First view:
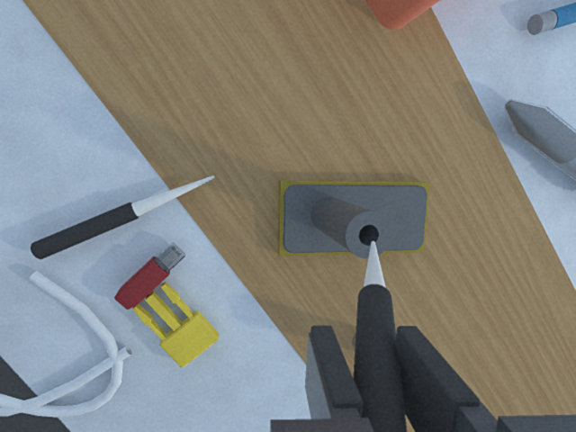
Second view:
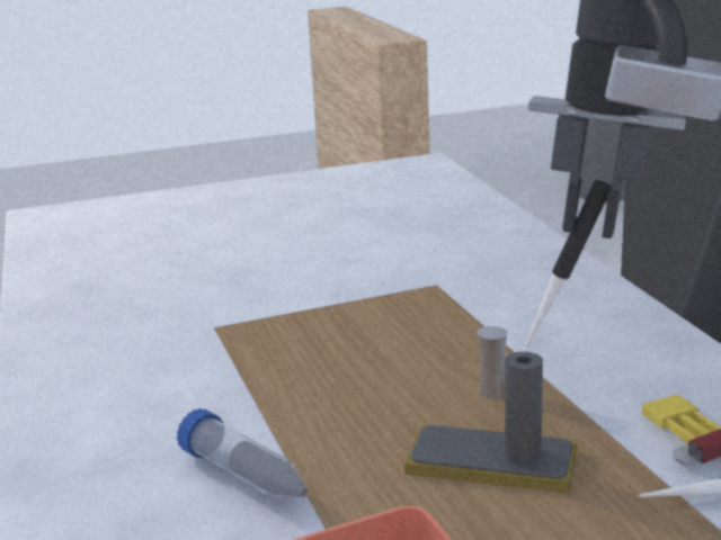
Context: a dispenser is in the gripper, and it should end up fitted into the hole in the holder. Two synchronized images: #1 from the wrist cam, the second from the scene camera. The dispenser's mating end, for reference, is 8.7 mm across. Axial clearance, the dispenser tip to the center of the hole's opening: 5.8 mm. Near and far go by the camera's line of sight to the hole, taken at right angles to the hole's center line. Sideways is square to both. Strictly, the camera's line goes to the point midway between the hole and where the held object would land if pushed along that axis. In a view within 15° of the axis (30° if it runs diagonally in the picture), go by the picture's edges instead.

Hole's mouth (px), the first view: (368, 235)
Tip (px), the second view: (524, 349)
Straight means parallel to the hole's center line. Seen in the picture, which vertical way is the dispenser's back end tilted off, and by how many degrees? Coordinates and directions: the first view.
Down, 18°
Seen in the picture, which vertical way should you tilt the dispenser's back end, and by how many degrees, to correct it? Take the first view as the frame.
Up, 18°
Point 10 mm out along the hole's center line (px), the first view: (377, 239)
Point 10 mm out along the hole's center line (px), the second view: (524, 345)
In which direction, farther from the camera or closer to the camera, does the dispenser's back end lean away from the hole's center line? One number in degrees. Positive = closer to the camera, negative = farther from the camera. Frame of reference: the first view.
16
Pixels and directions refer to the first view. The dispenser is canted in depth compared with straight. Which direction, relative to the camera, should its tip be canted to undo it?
Toward the camera
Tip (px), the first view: (373, 242)
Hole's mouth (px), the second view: (524, 360)
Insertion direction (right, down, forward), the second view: [0.05, 0.93, 0.38]
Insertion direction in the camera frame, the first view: [-0.19, -0.15, 0.97]
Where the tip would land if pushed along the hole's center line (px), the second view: (524, 358)
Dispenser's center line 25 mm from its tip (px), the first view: (373, 264)
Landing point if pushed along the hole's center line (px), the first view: (368, 240)
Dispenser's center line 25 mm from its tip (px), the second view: (541, 315)
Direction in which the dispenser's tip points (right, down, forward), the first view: [0.20, -0.29, 0.94]
